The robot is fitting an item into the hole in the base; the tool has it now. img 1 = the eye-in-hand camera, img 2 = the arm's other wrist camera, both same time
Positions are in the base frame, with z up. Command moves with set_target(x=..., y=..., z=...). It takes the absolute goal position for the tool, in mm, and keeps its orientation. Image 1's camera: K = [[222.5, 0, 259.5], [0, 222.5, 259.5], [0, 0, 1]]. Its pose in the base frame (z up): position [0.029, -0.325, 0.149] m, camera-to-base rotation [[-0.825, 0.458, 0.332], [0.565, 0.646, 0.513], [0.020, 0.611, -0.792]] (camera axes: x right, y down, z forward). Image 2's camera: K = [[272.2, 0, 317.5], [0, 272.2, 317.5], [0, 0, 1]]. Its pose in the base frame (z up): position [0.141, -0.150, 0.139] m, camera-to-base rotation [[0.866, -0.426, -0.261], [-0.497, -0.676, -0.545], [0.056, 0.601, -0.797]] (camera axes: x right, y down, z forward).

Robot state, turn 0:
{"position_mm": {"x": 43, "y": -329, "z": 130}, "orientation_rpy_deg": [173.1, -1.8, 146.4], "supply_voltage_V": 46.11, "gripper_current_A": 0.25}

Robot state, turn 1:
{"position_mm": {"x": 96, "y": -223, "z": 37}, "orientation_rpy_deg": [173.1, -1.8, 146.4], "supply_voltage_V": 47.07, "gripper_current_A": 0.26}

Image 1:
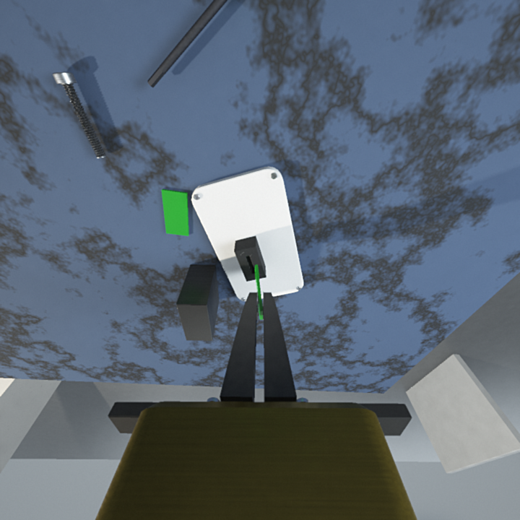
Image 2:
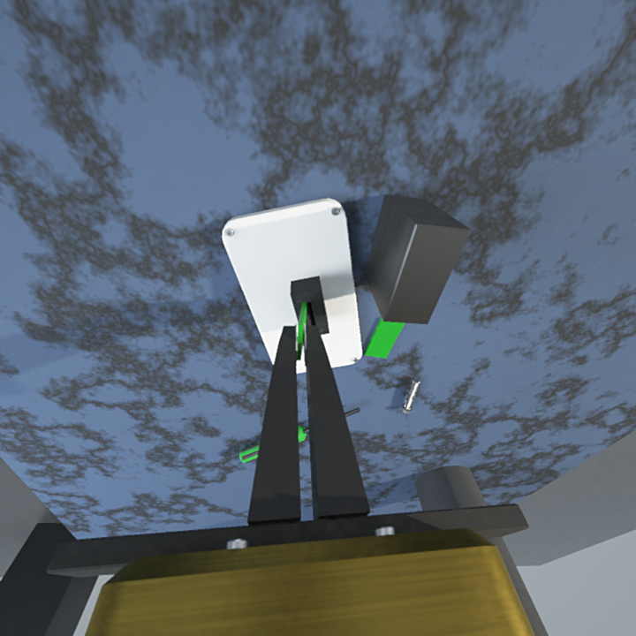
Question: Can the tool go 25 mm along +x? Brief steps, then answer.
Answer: Now at {"x": 96, "y": -223, "z": 37}
Move by {"x": 25, "y": 0, "z": 0}
x: 96 + 25 = 121
y: -223 + 0 = -223
z: 37 + 0 = 37
=> set_target(x=121, y=-223, z=37)
